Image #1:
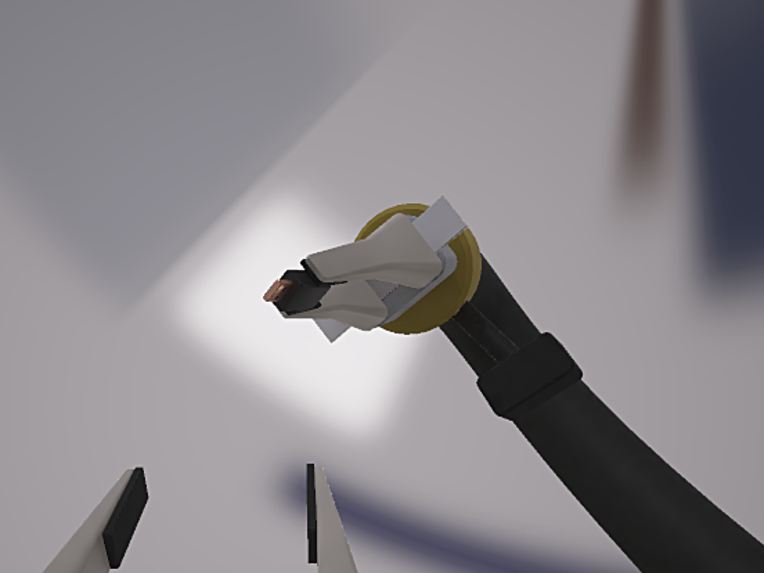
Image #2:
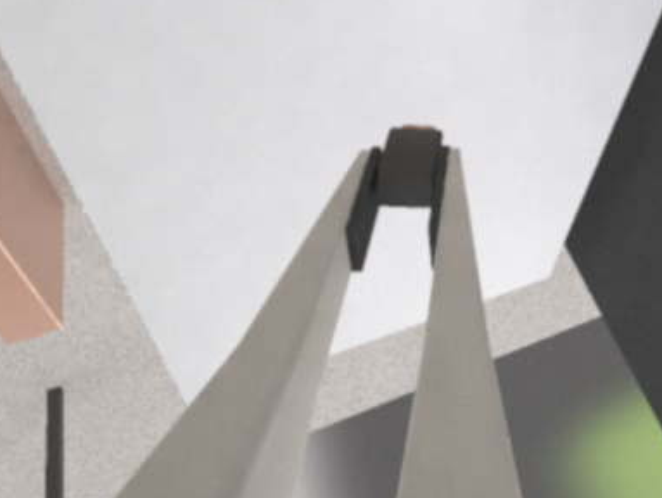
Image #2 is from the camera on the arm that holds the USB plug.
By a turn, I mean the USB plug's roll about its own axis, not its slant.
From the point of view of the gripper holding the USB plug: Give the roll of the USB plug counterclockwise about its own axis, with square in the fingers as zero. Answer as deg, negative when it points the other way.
-5
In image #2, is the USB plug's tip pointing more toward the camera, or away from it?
away
